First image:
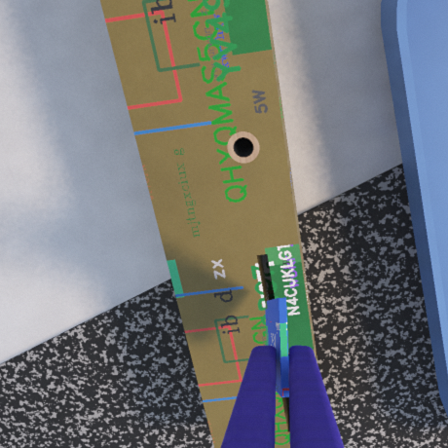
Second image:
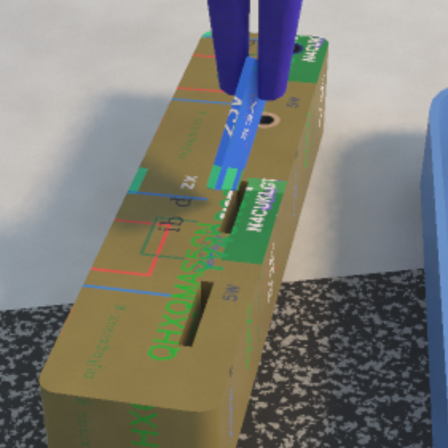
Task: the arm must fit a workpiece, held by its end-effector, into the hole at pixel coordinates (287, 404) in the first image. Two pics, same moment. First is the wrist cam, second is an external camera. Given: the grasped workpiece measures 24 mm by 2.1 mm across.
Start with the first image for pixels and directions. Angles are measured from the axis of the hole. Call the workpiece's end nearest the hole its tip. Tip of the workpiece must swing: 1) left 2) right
2

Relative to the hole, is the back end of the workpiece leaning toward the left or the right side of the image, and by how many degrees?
Toward the right side, 7.4 degrees

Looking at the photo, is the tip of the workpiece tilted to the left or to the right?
To the left.

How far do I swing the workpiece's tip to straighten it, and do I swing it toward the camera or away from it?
32.1°, toward the camera

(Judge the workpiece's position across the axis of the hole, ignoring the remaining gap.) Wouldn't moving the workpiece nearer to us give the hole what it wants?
No

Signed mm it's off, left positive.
6.1 mm

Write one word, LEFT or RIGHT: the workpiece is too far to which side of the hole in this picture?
LEFT

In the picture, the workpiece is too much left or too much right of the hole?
Too much left

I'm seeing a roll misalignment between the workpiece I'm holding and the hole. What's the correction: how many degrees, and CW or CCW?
8.0° CCW
